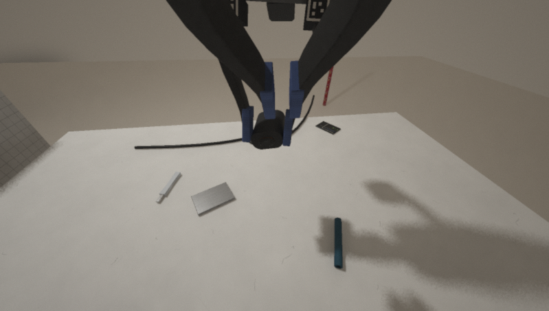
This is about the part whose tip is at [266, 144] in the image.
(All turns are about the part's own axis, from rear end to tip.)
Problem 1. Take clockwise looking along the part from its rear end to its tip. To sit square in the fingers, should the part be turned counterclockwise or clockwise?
counterclockwise
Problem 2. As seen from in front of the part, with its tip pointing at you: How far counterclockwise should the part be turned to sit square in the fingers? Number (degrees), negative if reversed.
-15
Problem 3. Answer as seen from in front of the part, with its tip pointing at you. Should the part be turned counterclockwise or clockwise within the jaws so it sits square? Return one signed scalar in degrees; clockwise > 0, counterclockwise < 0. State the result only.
15
